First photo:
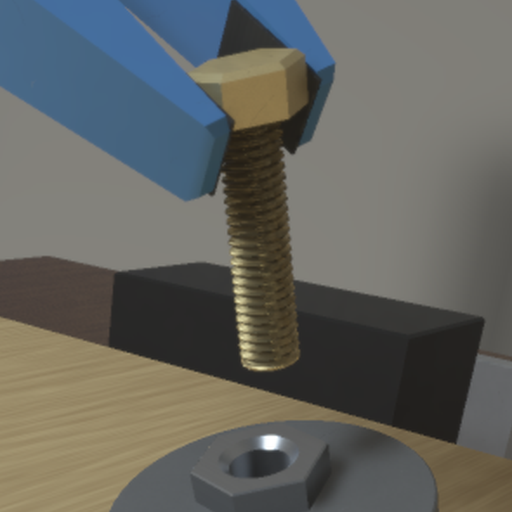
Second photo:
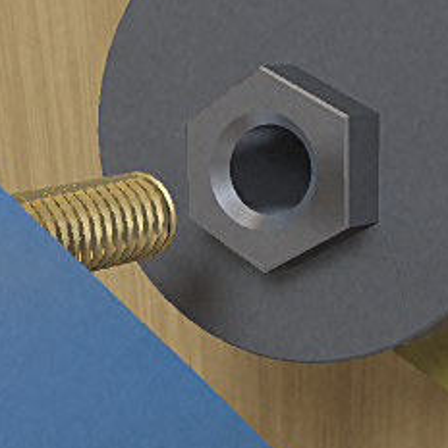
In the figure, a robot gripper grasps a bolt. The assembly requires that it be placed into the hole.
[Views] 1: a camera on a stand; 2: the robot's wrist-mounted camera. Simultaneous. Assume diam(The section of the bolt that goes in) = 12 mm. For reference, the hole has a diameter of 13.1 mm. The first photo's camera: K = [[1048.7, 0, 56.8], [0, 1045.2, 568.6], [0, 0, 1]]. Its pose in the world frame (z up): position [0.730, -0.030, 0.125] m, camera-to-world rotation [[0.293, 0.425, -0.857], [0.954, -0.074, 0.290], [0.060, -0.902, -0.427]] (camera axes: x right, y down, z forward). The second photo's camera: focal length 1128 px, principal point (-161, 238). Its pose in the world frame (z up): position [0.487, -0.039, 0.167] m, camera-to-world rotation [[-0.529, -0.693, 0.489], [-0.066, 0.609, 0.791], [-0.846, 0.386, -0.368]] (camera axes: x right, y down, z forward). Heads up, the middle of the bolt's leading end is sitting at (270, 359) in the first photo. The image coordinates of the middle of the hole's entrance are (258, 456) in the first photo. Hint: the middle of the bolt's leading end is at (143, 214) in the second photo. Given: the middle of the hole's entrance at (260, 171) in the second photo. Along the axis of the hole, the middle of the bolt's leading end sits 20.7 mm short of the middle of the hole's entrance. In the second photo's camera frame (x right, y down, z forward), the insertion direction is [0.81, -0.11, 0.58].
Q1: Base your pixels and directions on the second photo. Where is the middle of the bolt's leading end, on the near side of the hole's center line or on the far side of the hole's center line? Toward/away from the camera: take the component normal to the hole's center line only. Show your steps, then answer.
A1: The second photo: tip at (143, 214), hole at (260, 171)
The first photo: tip at (270, 359), hole at (258, 456)
Let g be the gap along the axis, d the offset away from the second photo's camera, and s the offset downward in the second photo
s ≈ 3.8 mm
In the second photo it looks 15.3 mm out along the axis: 0.56 g + 0.83 d - 0.02 s = 15.3
In the first photo it looks 18.9 mm out along the axis: 0.86 g - 0.15 d + 0.49 s = 18.9
Solving: g = 20.6 mm, d = 4.6 mm
=> far side
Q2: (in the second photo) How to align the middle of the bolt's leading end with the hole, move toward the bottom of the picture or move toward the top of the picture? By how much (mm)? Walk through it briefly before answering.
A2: Tip at (143, 214), hole at (260, 171)
Gap along the axis ≈ 20.7 mm
Pushed straight in, it lands at (236, 200)
Its miss has a component of 26.4 px toward the bottom of the picture
Scale that way ≈ 6.96 px/mm
Offset = 26.4 / 6.96 = 3.8 mm
=> up, 3.8 mm
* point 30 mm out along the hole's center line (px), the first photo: (237, 327)
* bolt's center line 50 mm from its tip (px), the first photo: (246, 99)
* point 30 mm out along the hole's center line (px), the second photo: (119, 188)
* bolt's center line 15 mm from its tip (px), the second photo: (63, 231)
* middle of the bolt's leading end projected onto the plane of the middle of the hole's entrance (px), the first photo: (282, 446)
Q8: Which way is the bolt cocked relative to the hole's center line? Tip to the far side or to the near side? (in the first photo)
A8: near side
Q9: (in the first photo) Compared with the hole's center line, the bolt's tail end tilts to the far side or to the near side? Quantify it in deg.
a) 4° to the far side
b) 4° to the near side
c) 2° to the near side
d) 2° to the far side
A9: d
